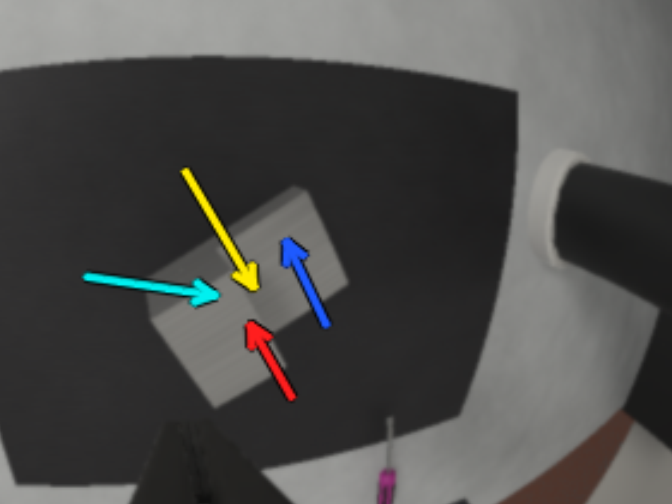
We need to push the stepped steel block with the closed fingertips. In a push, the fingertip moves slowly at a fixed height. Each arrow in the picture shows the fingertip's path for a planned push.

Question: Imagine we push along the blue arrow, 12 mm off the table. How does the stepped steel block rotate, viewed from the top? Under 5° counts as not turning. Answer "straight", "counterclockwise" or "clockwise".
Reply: counterclockwise
